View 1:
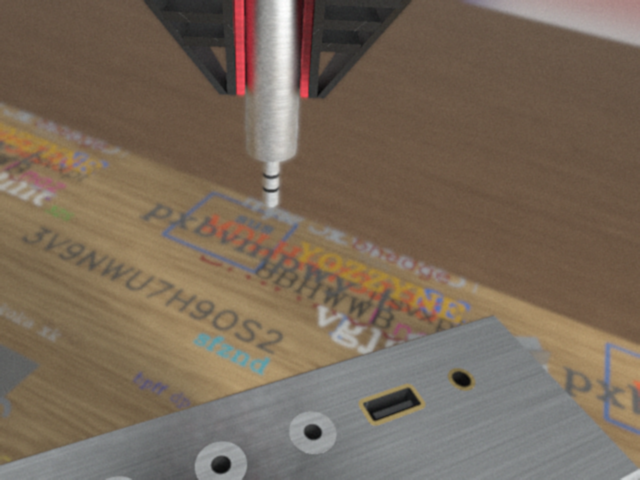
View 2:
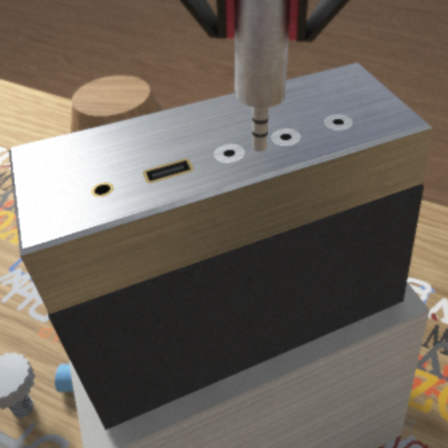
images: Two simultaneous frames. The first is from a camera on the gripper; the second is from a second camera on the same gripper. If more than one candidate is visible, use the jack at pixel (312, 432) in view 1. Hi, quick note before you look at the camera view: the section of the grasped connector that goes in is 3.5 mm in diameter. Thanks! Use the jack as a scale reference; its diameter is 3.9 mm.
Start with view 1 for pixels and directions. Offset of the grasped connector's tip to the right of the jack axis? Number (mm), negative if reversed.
-16.2
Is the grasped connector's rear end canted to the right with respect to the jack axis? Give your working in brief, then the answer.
Tip at [270, 204]
30 mm back along its center line: [272, 74]
If it were straight, that would be at [284, 74]
The difference has a component of 10.9 px to the left
At about 5.3 px/mm, that's 10.9 / 5.3 = 2.1 mm
Its rear end leans asin(2.1 / 30) = 4° that way, so its tip points to the right
So: no
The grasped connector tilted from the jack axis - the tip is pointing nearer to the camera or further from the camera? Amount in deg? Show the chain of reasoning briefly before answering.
If it were straight, the grasped connector would be seen about 56° from end-on
It's seen about 54° from end-on
Its rear end leans 56 - 54 = 2° nearer to the camera, so its tip points further from the camera
So: further, 2 degrees
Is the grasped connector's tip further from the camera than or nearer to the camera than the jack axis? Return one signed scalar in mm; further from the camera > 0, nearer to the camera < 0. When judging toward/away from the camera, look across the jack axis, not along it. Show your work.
View 1: tip at [270, 204], jack at [312, 432]
View 2: tip at [259, 148], jack at [229, 153]
Let g be the gap along the axis, d the offset away from view 1's camera, and s the offset to the right in view 1
s ≈ -16.2 mm
In view 1 it looks 44.1 mm out along the axis: 0.56 g + 0.82 d + 0.1 s = 44.1
In view 2 it looks 0.3 mm out along the axis: 0.8 g - 0.59 d + 0.15 s = 0.3
Solving: g = 29.6 mm, d = 35.5 mm
So: 35.5
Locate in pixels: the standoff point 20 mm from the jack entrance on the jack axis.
[327, 368]
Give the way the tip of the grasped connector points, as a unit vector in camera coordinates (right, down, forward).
[-0.07, 0.78, 0.62]
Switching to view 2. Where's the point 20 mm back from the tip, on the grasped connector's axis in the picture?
[261, 69]
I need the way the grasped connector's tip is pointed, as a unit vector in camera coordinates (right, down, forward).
[-0.07, 0.78, 0.62]
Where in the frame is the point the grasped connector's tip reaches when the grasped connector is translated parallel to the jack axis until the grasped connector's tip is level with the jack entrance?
[266, 239]
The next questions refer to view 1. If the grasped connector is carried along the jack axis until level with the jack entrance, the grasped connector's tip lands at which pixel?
[260, 300]
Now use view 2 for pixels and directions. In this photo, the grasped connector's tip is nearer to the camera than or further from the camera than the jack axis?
nearer
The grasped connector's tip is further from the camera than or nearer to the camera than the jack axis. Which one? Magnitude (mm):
nearer, 38.1 mm
